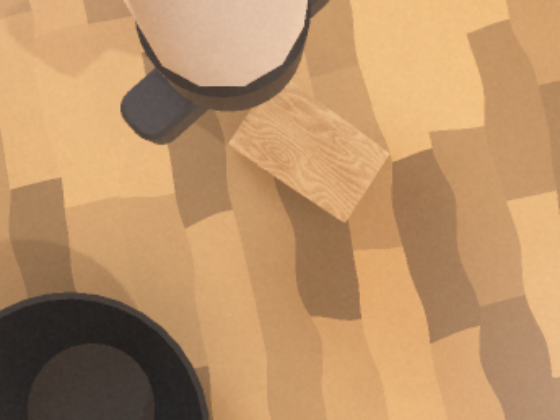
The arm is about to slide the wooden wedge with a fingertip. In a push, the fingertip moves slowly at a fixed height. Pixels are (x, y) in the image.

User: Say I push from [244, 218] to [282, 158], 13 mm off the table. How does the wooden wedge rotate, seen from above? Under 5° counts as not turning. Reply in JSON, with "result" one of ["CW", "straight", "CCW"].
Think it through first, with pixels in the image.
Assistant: In the image, it goes mostly up.
The center of mass is at [295, 139].
The push's line passes through the center of mass.
Pushing up, through the center of mass, slides it with almost no turn.
Answer: {"result": "straight"}
